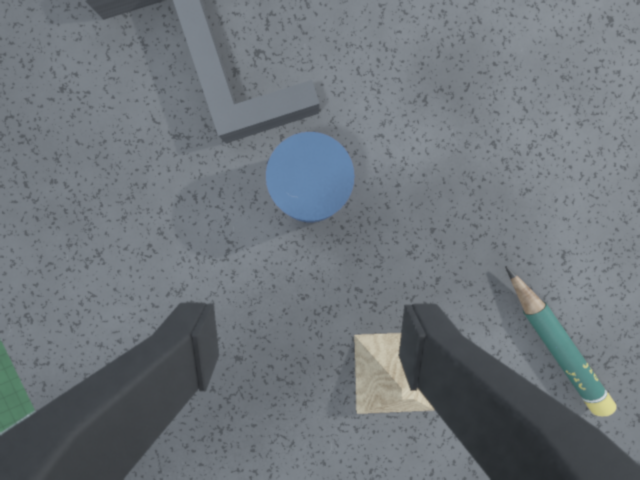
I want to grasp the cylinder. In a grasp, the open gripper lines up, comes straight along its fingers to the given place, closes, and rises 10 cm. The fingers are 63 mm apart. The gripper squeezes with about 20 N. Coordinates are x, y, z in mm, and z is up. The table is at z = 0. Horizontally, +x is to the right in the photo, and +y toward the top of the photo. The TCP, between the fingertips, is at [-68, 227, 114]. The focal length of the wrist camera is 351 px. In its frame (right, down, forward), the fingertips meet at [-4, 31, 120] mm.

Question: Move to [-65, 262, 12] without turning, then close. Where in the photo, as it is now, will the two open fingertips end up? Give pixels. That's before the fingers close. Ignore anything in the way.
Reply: [263, 228] and [363, 229]

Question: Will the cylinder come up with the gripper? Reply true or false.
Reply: false
